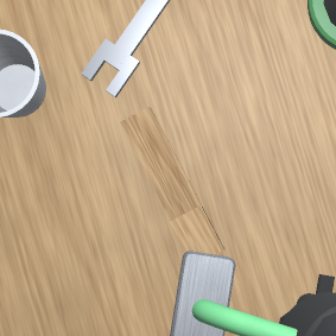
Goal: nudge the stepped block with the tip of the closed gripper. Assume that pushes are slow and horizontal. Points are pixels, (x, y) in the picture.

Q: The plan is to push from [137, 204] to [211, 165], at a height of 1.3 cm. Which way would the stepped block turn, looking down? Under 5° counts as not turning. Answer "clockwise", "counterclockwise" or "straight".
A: clockwise
